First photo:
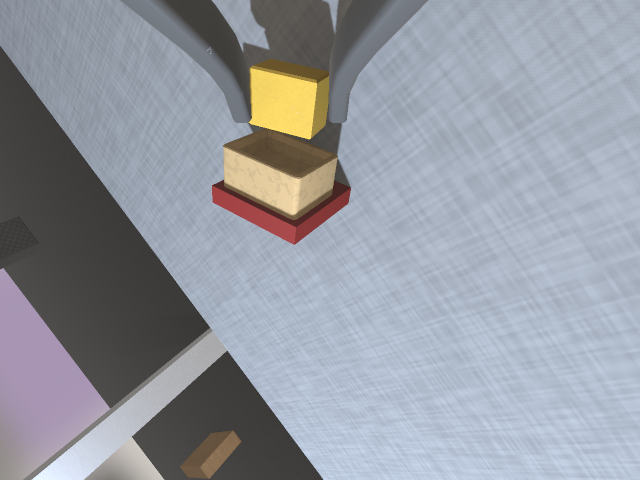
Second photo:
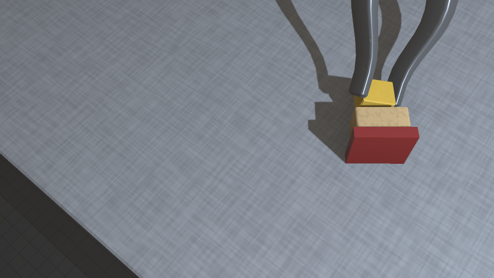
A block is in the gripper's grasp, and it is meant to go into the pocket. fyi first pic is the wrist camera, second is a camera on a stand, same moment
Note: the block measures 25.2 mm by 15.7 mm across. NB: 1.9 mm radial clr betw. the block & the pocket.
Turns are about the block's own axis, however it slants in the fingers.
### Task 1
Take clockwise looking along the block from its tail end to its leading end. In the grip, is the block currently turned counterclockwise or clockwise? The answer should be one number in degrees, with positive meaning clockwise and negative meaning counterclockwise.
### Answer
20
